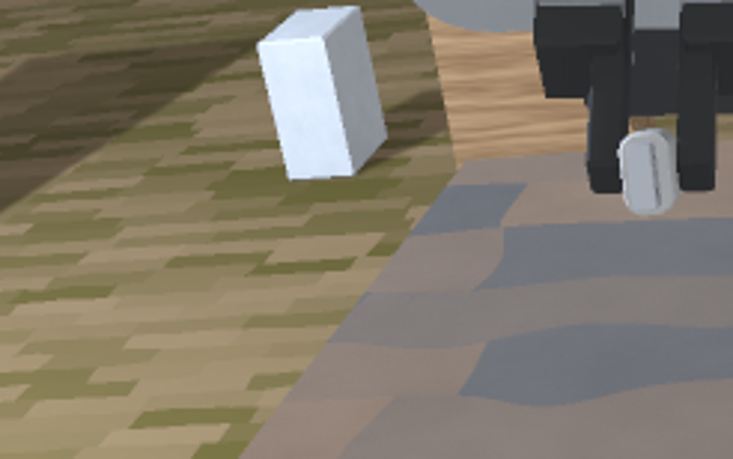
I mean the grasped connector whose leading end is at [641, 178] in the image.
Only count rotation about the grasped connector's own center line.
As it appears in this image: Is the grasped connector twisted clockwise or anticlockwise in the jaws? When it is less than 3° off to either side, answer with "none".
anticlockwise
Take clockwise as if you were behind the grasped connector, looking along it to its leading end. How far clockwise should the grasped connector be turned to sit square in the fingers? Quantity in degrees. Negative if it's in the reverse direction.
-6
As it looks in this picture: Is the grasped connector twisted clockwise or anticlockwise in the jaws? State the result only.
anticlockwise
